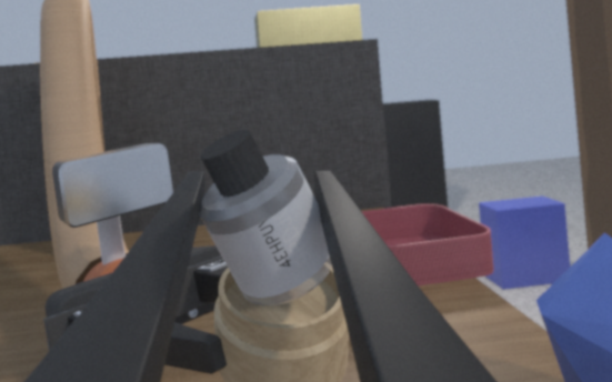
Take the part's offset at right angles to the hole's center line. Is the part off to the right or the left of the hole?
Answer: It's off to the right.
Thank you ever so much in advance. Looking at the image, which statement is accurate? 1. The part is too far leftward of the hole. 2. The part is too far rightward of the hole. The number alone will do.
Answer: 2
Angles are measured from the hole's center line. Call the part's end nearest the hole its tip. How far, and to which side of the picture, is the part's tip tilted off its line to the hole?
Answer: 26° to the right
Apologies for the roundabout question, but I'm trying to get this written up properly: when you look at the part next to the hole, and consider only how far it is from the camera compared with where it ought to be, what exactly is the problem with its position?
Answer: It's too close to the camera
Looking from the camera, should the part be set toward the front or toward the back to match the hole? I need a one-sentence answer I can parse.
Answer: It should be set toward the back.
